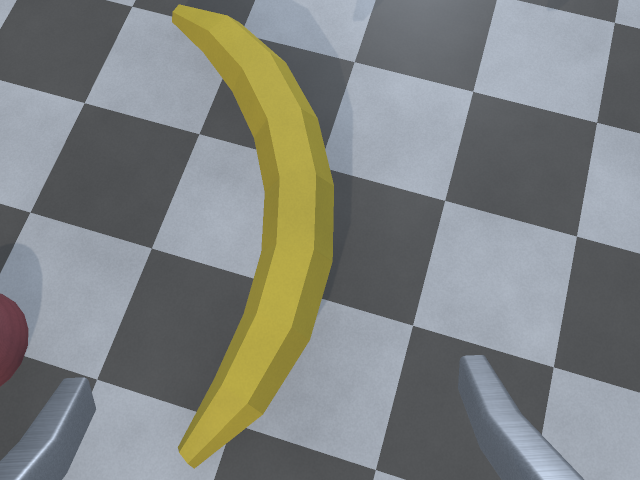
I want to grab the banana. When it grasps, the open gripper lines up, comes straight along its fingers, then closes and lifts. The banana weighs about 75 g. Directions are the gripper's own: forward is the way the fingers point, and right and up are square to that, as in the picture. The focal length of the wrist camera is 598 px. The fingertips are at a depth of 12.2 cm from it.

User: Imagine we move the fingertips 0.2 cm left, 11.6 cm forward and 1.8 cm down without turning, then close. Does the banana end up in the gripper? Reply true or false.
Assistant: true
